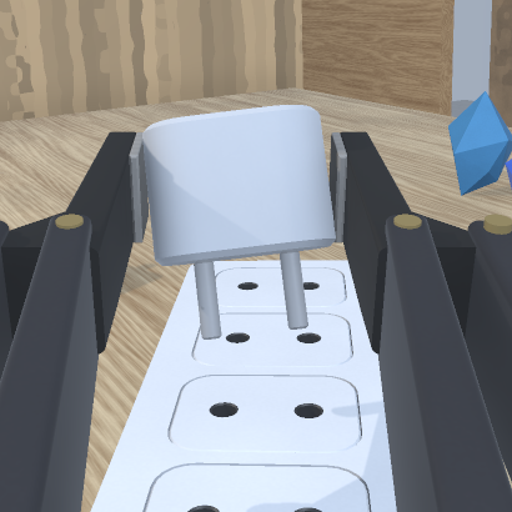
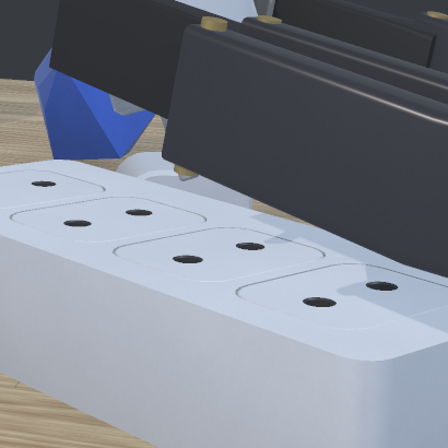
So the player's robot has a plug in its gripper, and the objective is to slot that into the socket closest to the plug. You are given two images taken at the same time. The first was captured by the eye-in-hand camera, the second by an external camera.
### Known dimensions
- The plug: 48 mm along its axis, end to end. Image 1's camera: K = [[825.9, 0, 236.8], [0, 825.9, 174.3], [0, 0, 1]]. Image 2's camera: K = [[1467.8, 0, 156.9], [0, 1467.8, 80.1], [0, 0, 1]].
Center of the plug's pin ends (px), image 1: (255, 333)
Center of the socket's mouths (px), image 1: (266, 410)
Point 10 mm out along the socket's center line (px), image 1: (264, 369)
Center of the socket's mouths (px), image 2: (219, 252)
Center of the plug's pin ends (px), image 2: (219, 169)
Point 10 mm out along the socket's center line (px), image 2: (221, 207)
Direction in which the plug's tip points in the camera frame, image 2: [0.29, 0.96, -0.05]
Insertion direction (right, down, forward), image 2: [-0.04, 0.99, 0.15]
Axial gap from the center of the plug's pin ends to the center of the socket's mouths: 1.88 cm
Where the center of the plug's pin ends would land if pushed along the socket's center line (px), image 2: (215, 254)
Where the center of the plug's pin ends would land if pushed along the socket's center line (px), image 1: (257, 411)
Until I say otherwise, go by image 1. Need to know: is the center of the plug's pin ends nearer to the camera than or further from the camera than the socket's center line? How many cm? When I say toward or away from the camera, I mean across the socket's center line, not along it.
0.05 cm nearer
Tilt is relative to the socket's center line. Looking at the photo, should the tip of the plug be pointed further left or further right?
It should be pointed further left.
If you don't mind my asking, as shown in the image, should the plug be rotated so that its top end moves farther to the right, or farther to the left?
Its top end should move 5° farther to the right.
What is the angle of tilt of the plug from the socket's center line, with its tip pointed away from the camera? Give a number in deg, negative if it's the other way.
-21
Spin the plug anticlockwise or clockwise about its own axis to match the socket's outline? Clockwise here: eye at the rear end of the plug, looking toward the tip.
Clockwise
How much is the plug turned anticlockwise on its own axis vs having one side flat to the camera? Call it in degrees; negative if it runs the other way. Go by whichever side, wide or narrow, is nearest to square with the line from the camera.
-1
